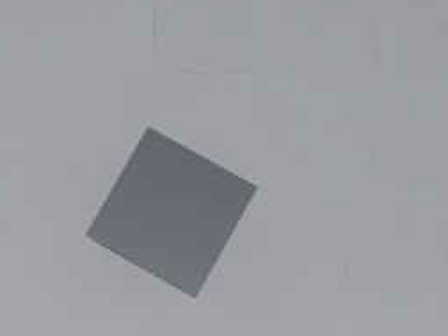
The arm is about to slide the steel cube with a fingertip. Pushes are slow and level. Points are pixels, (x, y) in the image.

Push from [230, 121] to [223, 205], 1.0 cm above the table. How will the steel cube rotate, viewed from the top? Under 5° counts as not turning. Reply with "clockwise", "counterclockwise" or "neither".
clockwise
